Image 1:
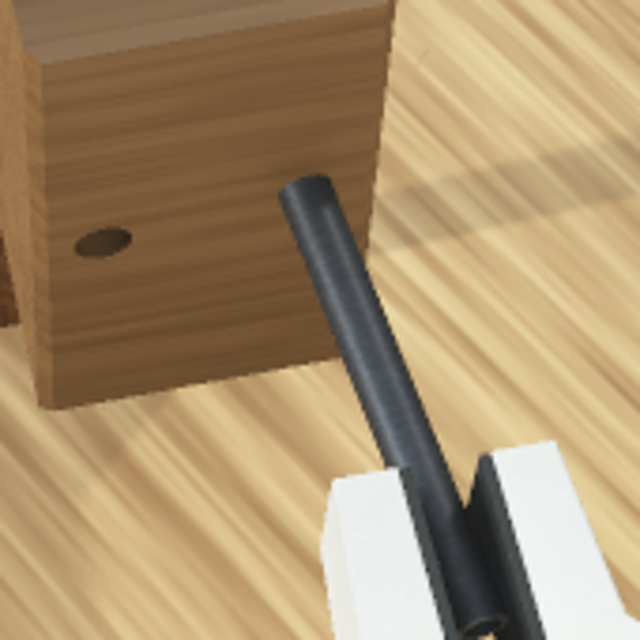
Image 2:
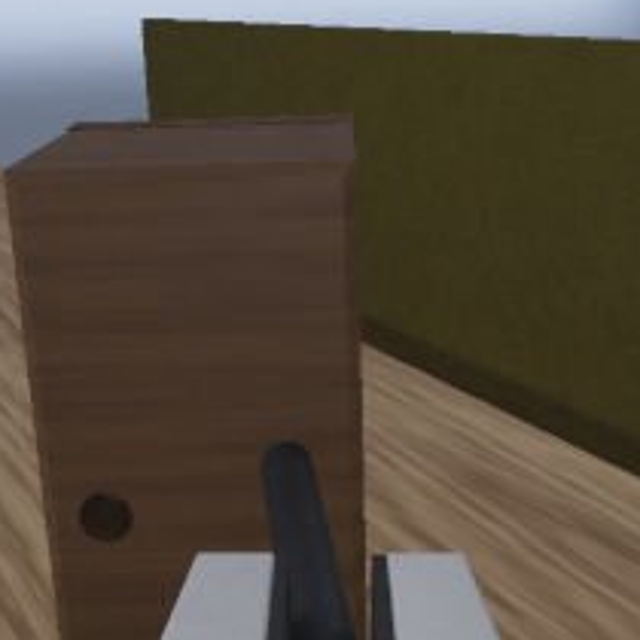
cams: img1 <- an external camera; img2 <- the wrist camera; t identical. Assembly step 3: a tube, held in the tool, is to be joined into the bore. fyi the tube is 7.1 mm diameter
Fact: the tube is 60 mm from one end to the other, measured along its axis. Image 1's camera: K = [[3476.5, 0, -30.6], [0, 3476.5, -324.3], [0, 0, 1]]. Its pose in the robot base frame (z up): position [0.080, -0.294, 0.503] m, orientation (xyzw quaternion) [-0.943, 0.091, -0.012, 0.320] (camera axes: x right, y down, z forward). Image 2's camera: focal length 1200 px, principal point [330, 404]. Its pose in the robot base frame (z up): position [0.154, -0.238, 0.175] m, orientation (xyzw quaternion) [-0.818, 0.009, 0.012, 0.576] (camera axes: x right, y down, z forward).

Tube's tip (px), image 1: [304, 188]
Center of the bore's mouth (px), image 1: [103, 243]
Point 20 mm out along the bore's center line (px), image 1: [135, 384]
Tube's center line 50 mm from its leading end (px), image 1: [451, 551]
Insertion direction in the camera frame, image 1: [-0.18, -0.78, 0.60]
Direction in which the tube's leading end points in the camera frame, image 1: [-0.30, -0.78, 0.55]
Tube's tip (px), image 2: [286, 465]
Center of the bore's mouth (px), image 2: [105, 517]
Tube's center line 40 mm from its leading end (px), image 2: [318, 623]
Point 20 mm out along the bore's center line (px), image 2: [77, 586]
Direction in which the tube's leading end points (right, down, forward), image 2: [-0.12, -0.37, 0.92]
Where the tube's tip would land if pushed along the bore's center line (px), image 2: [286, 460]
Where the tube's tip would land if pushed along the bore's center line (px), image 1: [301, 177]
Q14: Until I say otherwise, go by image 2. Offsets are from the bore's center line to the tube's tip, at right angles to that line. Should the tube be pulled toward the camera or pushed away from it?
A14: pushed
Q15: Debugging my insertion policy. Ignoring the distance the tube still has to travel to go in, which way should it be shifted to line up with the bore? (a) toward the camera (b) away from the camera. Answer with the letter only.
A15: b
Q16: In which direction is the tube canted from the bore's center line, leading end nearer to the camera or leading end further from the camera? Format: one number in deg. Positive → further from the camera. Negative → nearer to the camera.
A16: 0
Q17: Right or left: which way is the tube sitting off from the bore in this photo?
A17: right
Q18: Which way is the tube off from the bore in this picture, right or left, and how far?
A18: Right, 22 mm
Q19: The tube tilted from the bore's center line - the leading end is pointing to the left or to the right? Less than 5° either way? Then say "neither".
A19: Left
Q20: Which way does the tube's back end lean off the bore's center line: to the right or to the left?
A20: Right
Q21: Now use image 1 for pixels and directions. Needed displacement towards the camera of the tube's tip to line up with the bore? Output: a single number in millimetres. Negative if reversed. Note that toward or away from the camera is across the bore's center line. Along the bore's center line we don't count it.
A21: -4
